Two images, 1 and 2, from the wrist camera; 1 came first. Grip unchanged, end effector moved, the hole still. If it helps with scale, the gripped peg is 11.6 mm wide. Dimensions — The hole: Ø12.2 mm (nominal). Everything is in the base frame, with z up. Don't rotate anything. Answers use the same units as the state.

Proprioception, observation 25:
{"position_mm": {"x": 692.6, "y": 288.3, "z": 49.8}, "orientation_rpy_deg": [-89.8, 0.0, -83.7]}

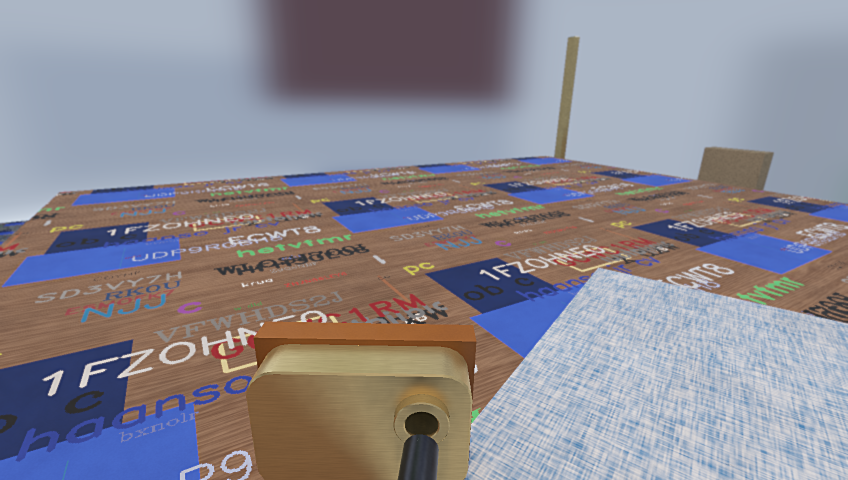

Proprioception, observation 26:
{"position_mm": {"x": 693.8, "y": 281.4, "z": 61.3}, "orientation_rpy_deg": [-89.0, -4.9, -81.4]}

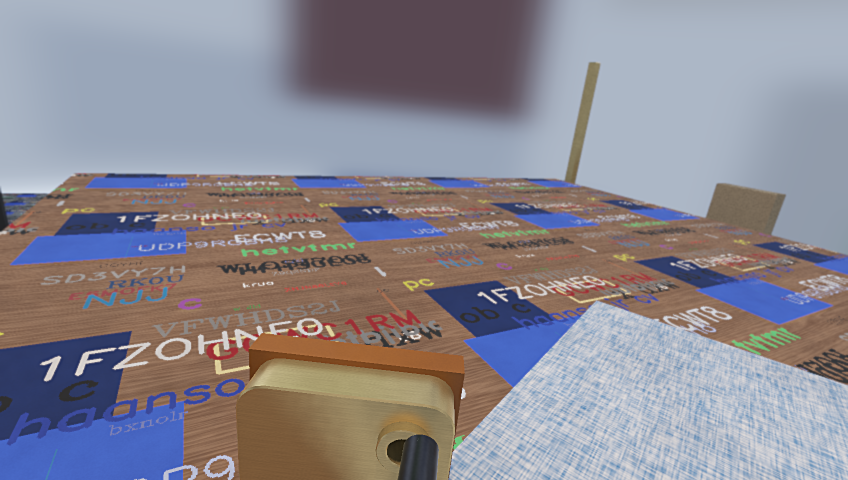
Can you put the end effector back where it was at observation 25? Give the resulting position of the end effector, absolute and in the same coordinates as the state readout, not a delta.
{"x": 692.6, "y": 288.3, "z": 49.8}
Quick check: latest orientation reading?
[-89.0, -4.9, -81.4]
